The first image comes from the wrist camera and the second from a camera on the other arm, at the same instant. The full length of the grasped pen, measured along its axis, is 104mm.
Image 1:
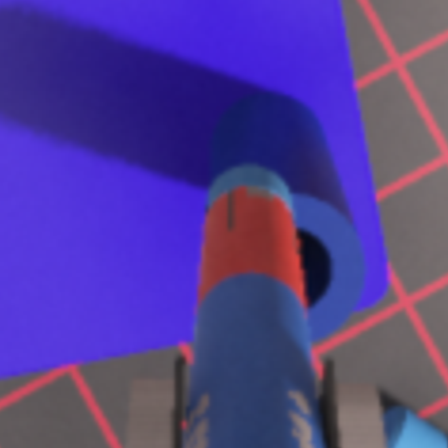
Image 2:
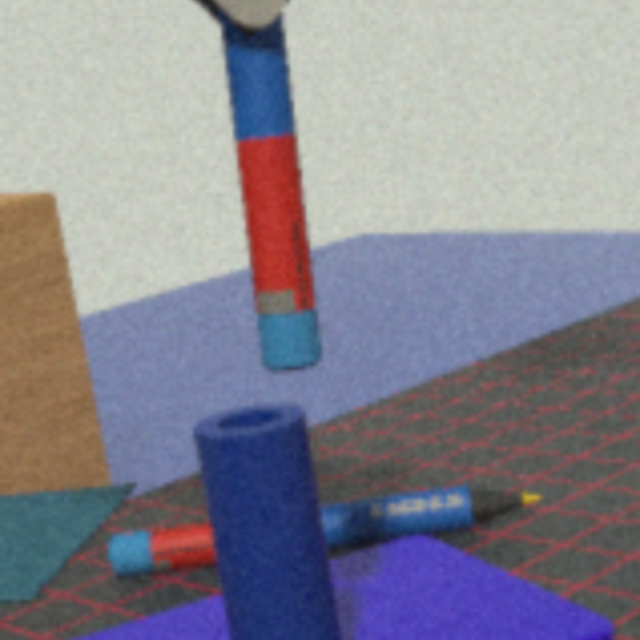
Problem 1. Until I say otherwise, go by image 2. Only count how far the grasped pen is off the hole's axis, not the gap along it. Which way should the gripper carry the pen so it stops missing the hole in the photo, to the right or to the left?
It should carry it to the left.
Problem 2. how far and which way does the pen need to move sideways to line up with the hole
9.2 mm left
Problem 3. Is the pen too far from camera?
Yes
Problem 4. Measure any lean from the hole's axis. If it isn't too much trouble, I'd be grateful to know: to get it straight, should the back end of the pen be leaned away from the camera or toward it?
Toward
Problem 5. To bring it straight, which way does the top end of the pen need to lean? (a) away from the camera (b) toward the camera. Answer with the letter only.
b
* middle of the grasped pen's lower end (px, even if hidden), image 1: (249, 206)
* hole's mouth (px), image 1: (289, 270)
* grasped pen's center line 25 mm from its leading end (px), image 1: (250, 274)
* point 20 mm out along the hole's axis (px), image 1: (300, 336)
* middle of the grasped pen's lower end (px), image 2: (293, 366)
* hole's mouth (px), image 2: (249, 419)
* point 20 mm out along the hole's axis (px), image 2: (230, 307)
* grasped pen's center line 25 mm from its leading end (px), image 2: (276, 225)
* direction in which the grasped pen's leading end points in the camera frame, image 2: [0.11, 0.96, 0.24]
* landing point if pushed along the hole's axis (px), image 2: (298, 401)
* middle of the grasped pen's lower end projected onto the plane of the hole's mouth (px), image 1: (247, 189)
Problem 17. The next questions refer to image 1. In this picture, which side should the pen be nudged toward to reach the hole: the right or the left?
It should be nudged toward the right.
